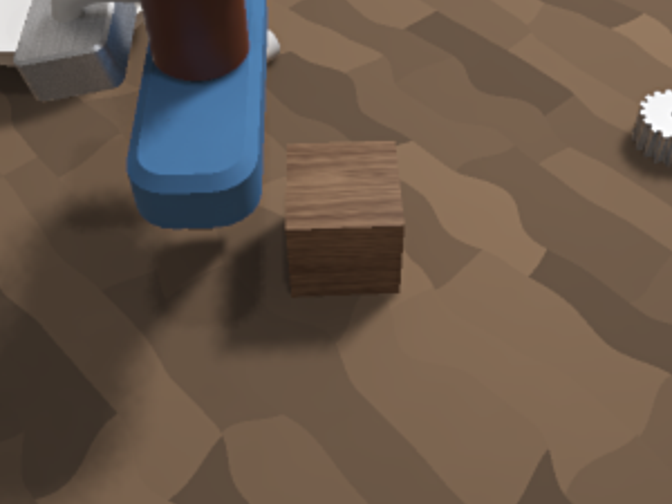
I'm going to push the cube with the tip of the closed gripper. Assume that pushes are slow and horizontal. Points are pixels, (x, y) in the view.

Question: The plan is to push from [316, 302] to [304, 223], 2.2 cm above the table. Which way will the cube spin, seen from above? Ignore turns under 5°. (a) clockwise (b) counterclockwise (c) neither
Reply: a

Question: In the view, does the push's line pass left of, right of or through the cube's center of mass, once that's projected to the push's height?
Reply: Left of it

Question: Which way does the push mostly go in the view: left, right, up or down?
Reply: up
